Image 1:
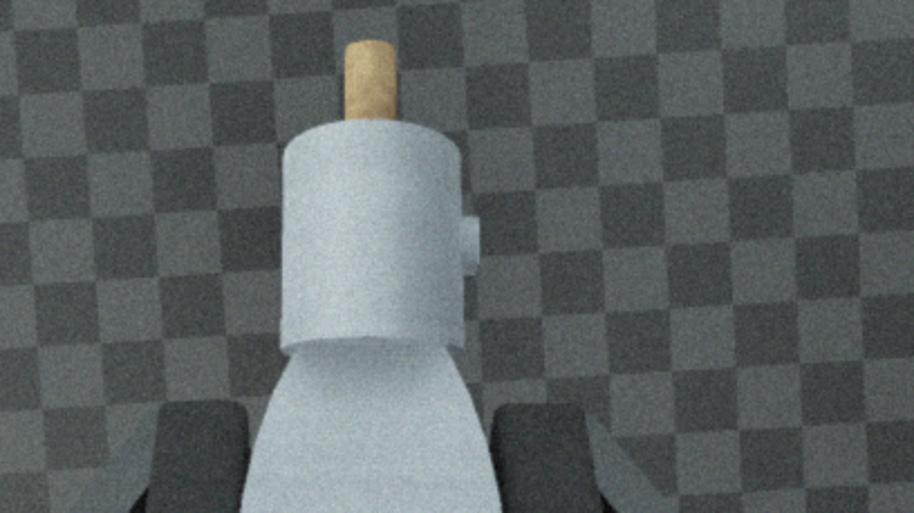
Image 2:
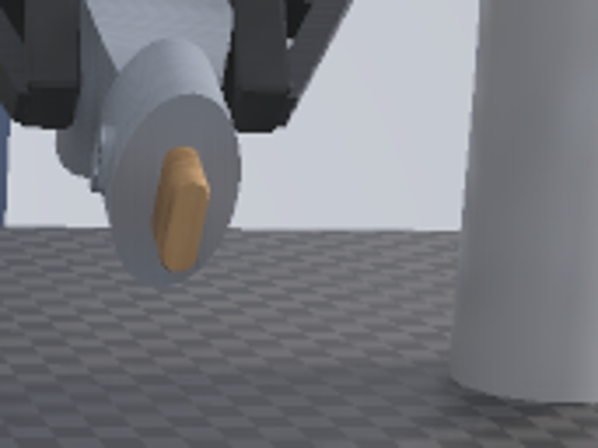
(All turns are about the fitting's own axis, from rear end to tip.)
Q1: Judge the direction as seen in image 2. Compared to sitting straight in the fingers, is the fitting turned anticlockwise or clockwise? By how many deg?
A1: clockwise, 4 deg
